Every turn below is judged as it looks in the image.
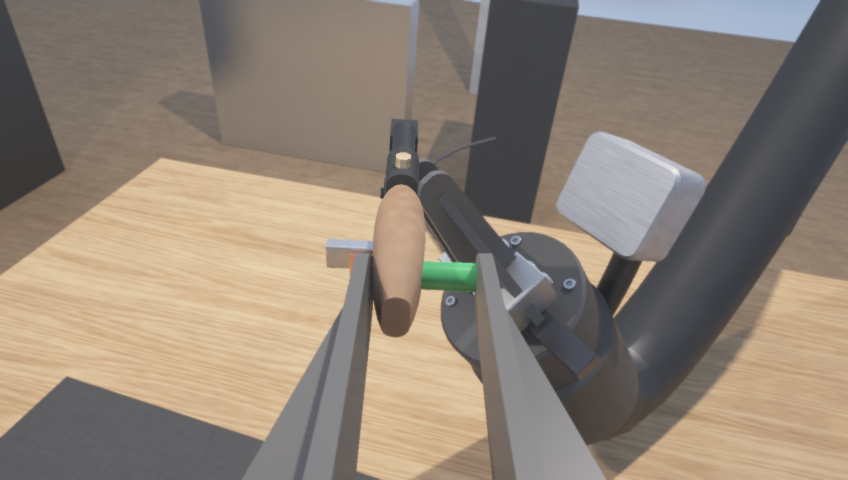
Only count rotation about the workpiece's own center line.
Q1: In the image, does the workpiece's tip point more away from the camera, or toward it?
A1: Away

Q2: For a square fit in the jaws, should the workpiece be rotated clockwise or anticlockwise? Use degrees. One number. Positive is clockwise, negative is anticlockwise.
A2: -4.1
